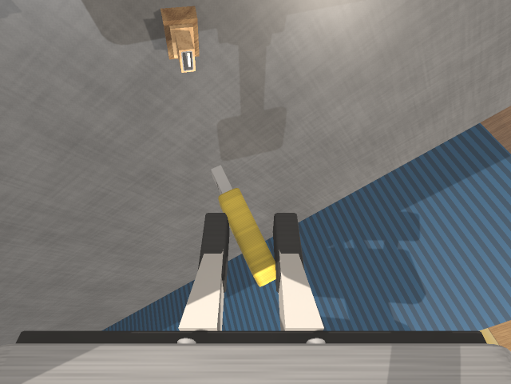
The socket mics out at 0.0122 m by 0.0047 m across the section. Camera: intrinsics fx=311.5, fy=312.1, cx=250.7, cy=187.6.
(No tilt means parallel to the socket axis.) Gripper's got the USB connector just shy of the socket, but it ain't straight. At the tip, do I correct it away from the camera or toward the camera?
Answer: Away
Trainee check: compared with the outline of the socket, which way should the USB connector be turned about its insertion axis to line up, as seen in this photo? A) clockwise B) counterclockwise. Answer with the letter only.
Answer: A
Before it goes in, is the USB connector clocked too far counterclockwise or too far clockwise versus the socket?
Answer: counterclockwise
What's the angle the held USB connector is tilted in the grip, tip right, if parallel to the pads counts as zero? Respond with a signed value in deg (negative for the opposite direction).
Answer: -26
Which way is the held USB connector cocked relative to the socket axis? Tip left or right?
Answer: Left
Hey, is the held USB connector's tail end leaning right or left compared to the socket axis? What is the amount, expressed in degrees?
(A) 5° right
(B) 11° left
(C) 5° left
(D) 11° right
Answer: D
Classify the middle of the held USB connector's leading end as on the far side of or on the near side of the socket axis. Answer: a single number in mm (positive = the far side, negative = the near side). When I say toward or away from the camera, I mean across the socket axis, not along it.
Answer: -9.0
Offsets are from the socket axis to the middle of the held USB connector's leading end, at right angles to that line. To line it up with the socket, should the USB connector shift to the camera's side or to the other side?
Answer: the other side
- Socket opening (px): (187, 61)
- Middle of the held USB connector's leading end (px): (216, 171)
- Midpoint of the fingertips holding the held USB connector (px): (251, 222)
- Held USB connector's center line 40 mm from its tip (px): (258, 259)
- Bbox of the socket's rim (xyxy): [182, 51, 192, 70]
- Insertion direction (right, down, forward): [-0.26, -0.90, 0.36]
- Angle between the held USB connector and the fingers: 38°
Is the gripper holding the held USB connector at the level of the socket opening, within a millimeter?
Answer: No
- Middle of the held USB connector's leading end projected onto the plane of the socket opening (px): (186, 47)
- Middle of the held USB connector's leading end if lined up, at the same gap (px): (216, 180)
